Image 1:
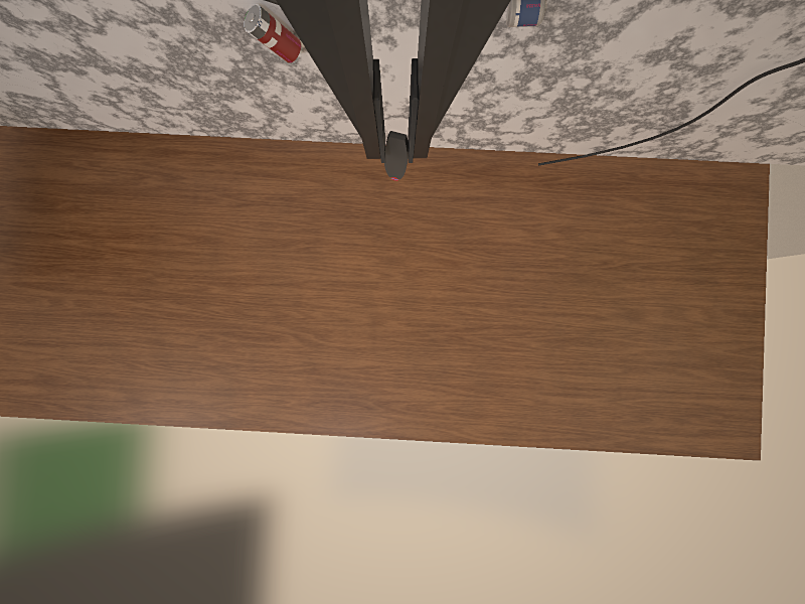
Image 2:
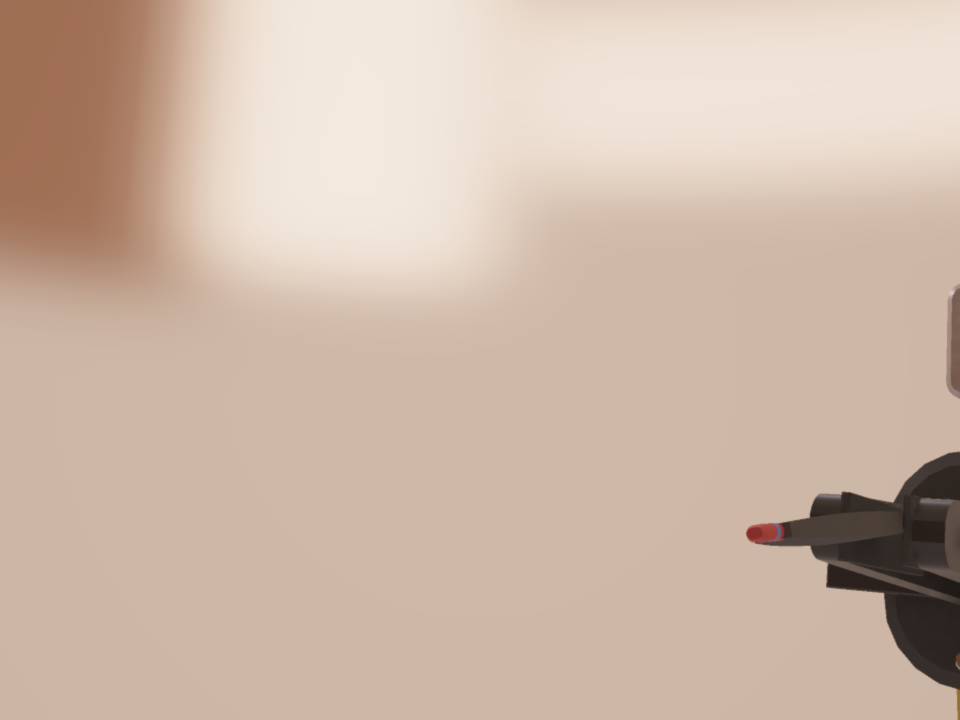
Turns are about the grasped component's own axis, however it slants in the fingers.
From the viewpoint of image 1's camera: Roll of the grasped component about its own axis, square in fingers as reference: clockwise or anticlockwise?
Clockwise
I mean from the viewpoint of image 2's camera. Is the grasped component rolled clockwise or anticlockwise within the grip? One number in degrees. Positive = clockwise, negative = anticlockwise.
-13
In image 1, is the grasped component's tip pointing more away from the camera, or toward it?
Away
